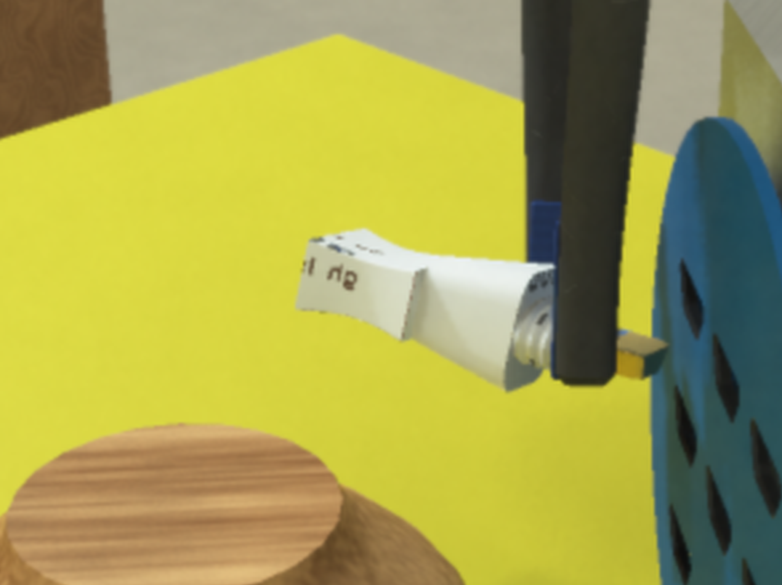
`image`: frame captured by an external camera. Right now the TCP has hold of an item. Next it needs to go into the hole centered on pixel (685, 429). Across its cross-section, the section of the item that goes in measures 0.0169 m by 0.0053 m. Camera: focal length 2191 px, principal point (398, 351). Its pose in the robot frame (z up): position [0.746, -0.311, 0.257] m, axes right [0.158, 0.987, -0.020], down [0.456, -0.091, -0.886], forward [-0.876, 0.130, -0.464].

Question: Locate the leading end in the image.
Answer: (653, 363)
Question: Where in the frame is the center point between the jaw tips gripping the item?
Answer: (566, 364)
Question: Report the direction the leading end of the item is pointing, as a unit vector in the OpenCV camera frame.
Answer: [0.90, 0.27, -0.35]
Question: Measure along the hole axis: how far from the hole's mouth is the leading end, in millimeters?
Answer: 6 mm
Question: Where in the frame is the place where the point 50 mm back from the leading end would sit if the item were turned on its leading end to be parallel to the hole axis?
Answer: (360, 378)
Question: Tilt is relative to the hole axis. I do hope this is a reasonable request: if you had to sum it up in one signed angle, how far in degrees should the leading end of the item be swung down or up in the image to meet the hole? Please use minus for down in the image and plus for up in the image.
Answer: +19°
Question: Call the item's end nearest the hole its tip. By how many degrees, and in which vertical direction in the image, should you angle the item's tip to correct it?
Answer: 19° up
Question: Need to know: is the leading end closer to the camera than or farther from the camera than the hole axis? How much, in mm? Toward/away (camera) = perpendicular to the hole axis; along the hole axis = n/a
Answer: Can't tell exactly from this view: probably between 9 mm closer and 2 mm farther. A closer look or another angle would help.
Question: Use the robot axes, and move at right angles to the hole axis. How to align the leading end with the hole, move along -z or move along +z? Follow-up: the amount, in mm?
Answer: -z, 14 mm
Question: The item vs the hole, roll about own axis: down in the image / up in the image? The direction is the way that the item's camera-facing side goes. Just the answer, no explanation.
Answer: up
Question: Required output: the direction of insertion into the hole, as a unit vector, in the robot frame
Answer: [0.08, 1.00, 0.00]
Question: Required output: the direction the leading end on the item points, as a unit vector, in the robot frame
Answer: [0.57, 0.81, -0.10]
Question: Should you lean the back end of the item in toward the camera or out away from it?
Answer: toward
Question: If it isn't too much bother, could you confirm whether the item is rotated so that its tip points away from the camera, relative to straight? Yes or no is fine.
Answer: No
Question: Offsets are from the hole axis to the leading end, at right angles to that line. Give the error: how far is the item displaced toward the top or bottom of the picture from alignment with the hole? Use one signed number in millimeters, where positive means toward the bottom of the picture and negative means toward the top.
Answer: -12 mm
